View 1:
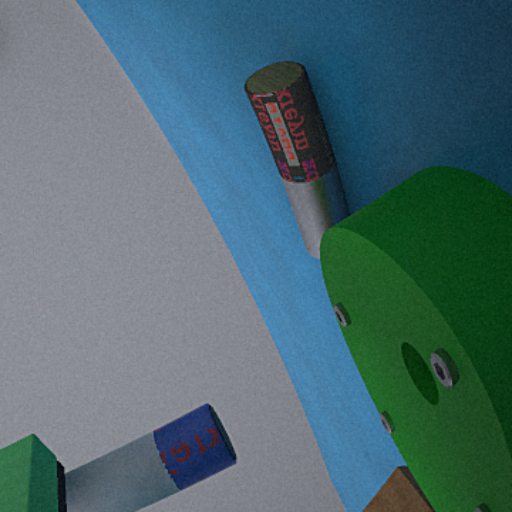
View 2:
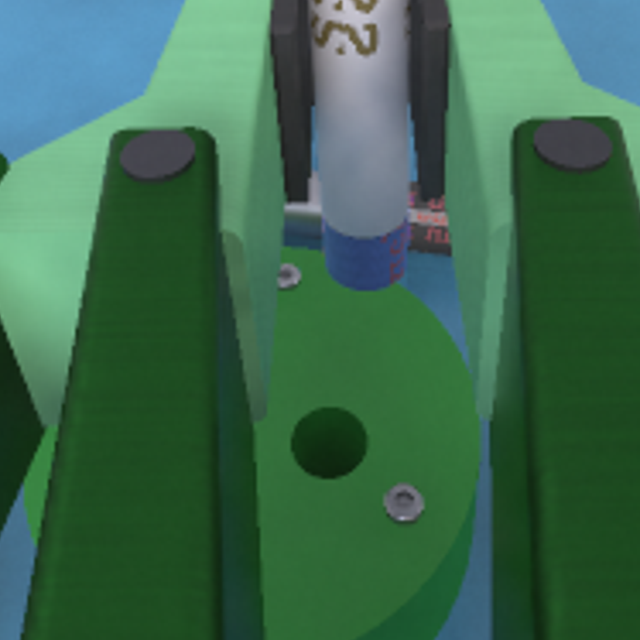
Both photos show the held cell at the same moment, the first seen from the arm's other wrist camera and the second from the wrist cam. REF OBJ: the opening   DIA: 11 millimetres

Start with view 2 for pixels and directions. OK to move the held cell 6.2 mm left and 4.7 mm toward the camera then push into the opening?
Yes. It's already straight, so go ahead.
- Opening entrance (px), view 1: (419, 373)
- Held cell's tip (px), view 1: (223, 432)
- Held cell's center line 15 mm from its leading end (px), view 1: (138, 474)
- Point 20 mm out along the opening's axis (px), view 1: (311, 440)
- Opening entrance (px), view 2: (329, 441)
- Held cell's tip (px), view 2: (366, 260)
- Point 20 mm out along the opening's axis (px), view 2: (322, 352)
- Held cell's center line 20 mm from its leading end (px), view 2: (362, 138)
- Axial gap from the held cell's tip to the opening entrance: 31.5 mm
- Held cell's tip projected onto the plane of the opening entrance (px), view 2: (370, 409)
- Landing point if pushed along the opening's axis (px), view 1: (398, 329)
